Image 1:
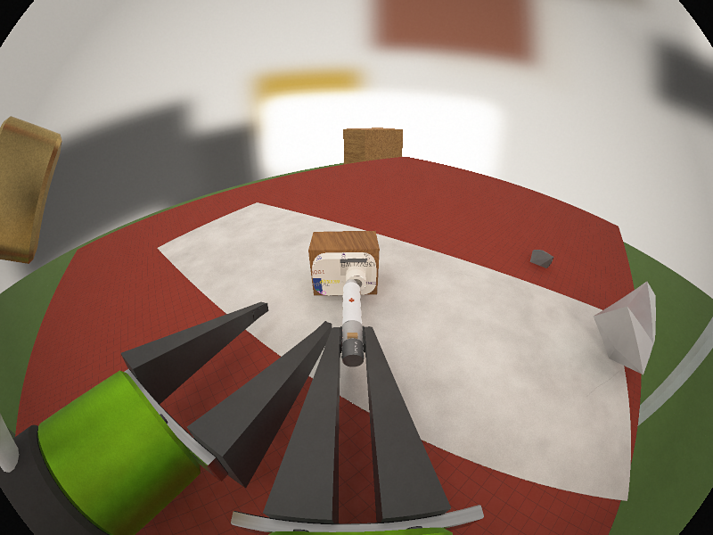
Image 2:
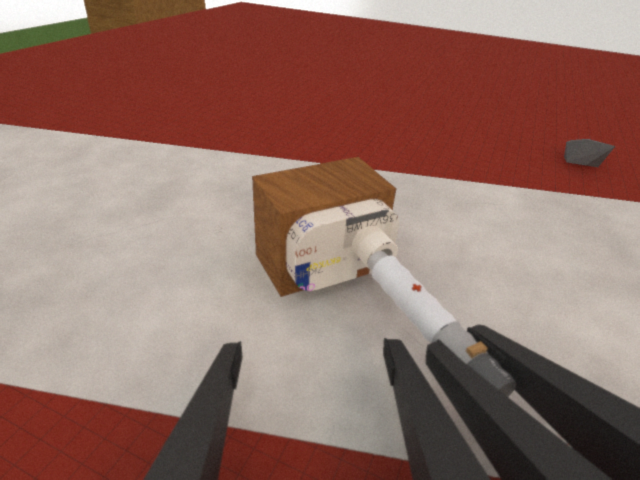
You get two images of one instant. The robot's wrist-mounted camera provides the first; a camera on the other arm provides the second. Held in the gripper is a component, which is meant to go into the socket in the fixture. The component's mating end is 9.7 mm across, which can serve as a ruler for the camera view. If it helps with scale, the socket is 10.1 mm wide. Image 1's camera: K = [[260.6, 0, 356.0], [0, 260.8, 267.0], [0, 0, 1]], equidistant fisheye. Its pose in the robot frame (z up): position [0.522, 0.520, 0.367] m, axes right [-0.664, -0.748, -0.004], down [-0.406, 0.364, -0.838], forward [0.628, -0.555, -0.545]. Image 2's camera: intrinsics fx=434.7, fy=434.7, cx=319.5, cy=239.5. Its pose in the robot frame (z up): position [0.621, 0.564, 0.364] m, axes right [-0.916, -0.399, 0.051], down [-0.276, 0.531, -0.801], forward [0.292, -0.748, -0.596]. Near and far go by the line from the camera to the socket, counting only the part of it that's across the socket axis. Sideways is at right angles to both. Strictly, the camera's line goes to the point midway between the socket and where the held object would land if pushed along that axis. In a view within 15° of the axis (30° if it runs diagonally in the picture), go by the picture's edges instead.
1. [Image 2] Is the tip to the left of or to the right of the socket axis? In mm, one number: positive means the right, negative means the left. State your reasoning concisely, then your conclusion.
Tip at (376, 259), socket at (383, 257)
Gap along the axis ≈ 0.1 mm
Pushed straight in, it lands at (376, 259)
Its miss has a component of 6.1 px to the left
Scale that way ≈ 2.19 px/mm
Offset = 6.1 / 2.19 = 2.8 mm
Answer: -2.8
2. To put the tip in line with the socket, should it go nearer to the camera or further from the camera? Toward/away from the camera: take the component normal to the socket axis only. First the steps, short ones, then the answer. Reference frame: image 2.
Image 2: tip at (376, 259), socket at (383, 257)
Image 1: tip at (351, 283), socket at (356, 284)
Let g be the gap along the axis, d the offset away from image 2's camera, and s the offset to the right in image 2
s ≈ -2.8 mm
In image 2 it looks -1.5 mm out along the axis: 0.79 g + 0.61 d + 0.01 s = -1.5
In image 1 it looks -3.8 mm across the axis (right is positive): 0.6 d + 0.8 s = -3.8
Solving: g = 0.1 mm, d = -2.6 mm
Answer: Further
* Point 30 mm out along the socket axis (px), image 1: (357, 308)
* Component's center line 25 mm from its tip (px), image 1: (351, 304)
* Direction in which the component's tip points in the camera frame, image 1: [-0.03, -0.54, 0.84]
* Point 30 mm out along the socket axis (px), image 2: (423, 299)
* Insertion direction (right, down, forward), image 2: [-0.44, -0.55, 0.71]
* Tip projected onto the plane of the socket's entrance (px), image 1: (351, 283)
